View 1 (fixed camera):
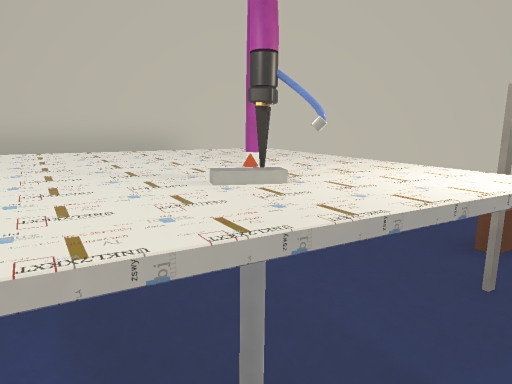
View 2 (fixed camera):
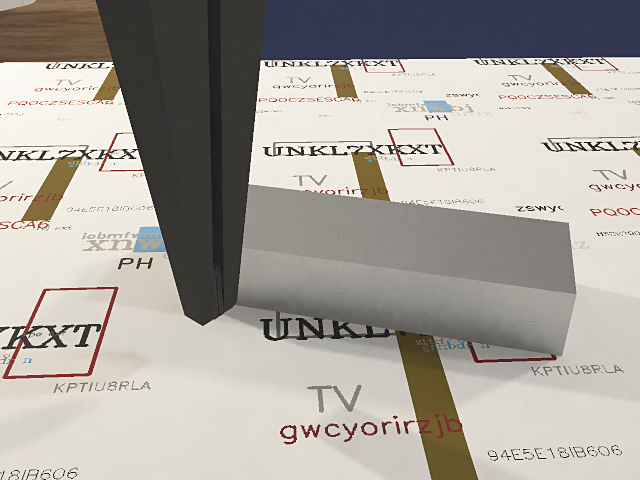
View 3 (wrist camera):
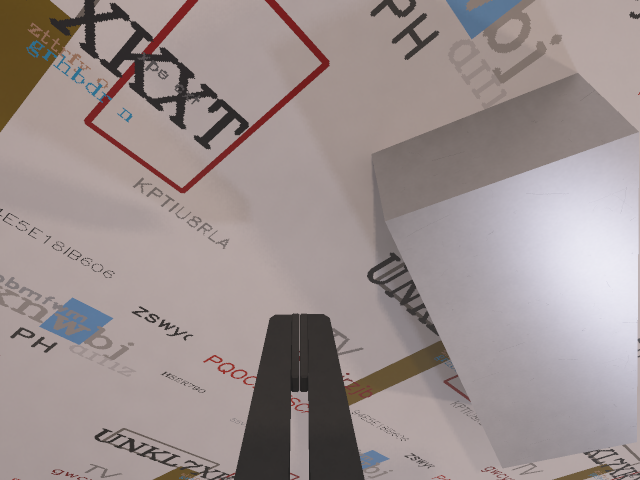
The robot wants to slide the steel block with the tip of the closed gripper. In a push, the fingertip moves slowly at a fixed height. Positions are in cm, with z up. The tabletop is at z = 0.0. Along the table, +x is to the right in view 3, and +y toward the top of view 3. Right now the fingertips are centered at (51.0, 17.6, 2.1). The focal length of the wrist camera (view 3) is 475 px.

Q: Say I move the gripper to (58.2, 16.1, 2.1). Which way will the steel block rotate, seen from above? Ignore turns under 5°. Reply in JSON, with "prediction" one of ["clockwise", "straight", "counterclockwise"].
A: {"prediction": "clockwise"}
